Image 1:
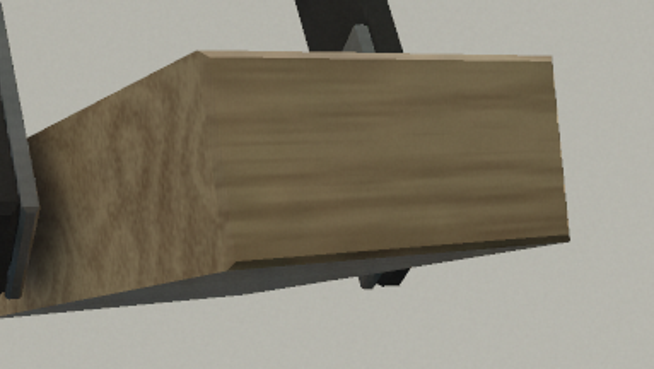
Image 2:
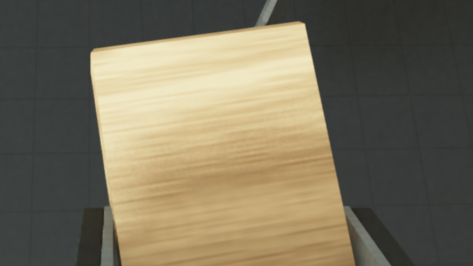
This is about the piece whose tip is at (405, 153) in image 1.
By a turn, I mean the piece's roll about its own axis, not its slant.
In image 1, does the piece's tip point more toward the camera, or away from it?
Toward
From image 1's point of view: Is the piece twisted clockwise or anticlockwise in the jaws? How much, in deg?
Anticlockwise, 4°
